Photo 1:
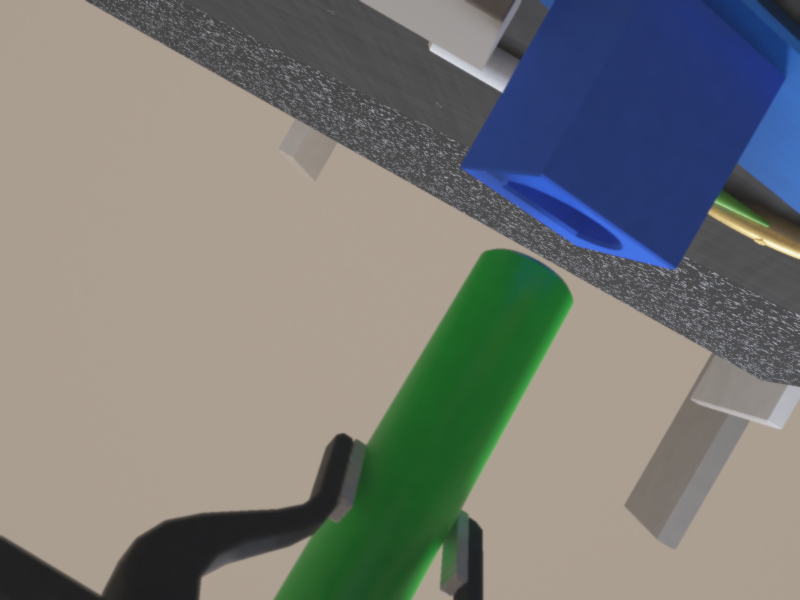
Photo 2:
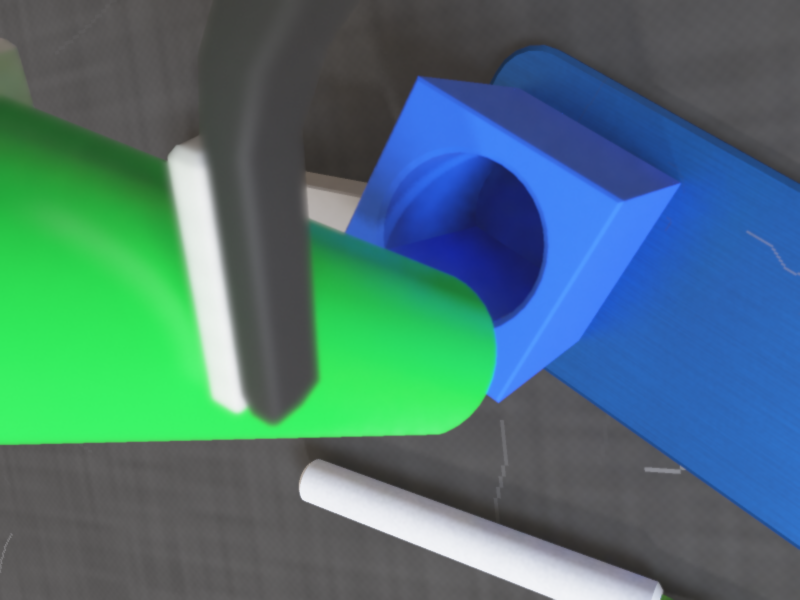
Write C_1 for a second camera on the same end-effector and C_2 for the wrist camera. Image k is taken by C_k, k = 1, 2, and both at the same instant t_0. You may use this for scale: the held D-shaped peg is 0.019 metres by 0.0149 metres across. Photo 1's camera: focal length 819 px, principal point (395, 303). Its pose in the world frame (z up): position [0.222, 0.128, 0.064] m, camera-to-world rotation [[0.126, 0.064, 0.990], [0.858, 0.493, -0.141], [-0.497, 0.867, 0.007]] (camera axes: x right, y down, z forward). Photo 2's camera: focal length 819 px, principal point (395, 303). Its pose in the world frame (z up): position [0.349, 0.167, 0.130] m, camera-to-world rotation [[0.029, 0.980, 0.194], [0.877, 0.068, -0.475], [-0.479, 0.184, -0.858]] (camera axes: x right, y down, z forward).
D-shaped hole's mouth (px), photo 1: (560, 216)
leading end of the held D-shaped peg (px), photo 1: (527, 277)
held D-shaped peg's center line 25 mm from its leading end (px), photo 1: (461, 392)
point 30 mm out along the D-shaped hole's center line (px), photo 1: (472, 370)
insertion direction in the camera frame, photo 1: [0.50, -0.87, -0.01]
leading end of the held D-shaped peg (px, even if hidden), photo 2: (421, 353)
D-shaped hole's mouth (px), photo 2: (457, 242)
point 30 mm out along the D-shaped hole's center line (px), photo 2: (321, 281)
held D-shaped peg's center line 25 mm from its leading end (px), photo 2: (297, 330)
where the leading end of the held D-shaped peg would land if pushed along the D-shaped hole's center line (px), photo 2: (459, 333)
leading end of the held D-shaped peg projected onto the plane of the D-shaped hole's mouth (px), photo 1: (556, 227)

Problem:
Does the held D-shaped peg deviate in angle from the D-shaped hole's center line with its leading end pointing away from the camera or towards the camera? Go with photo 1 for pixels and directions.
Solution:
away

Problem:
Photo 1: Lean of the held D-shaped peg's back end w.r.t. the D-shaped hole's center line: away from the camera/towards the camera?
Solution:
towards

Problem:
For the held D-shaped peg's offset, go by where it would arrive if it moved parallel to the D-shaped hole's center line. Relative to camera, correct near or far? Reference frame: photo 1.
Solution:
Near
